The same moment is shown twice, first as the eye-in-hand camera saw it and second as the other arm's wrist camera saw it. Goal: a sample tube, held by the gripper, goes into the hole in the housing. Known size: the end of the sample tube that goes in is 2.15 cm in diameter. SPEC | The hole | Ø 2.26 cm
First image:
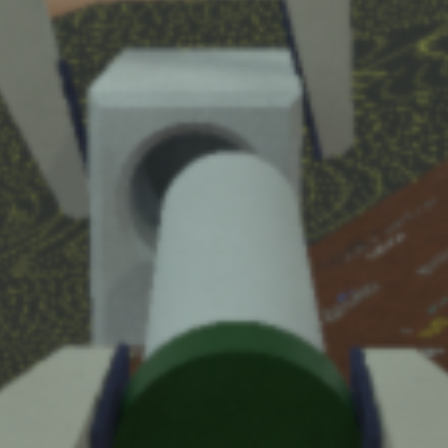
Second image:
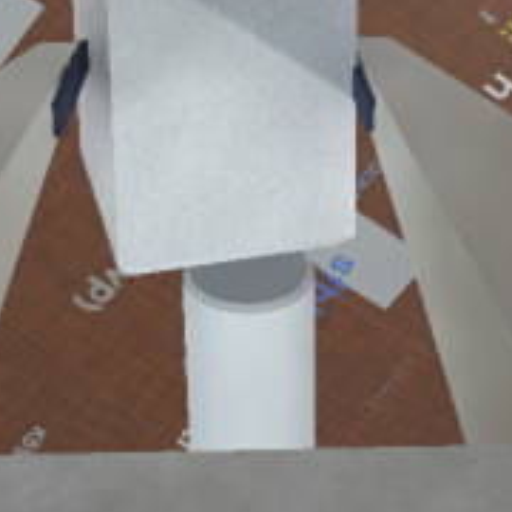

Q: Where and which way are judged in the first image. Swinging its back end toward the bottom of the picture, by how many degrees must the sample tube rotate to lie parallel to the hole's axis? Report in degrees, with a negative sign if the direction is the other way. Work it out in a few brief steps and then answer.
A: Tip at (230,217)
50 mm back along its center line: (233,340)
If it were straight, that would be at (222,306)
The difference has a component of 33.9 px toward the bottom of the picture
At about 7.88 px/mm, that's 33.9 / 7.88 = 4.3 mm
Its back end leans asin(4.3 / 50) = 5° that way, so its tip points toward the top of the picture
So: -5
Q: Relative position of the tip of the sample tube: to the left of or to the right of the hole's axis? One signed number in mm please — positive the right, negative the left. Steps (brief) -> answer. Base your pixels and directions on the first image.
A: Tip at (230,217), hole at (195,202)
Gap along the axis ≈ 10.5 mm
Pushed straight in, it lands at (231,203)
Its miss has a component of 36.2 px to the right
Scale that way ≈ 6.11 px/mm
Offset = 36.2 / 6.11 = 5.9 mm
So: 5.9
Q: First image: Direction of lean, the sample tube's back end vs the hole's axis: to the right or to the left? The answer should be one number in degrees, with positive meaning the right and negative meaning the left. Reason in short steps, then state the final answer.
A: Tip at (230,217)
50 mm back along its center line: (233,340)
If it were straight, that would be at (222,306)
The difference has a component of 11.8 px to the right
At about 8.13 px/mm, that's 11.8 / 8.13 = 1.5 mm
Its back end leans asin(1.5 / 50) = 2° that way, so its tip points to the left
So: 2
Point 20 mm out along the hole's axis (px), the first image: (189,229)
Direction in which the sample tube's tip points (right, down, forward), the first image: [-0.01, -0.30, 0.95]
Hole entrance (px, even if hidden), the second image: (212,213)
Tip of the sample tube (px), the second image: (248,267)
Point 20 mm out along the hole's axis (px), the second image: (214,326)
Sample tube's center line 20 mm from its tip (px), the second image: (250,370)
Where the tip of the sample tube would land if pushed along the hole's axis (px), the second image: (247,208)
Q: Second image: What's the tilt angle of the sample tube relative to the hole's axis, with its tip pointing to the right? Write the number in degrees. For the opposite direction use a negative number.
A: 0
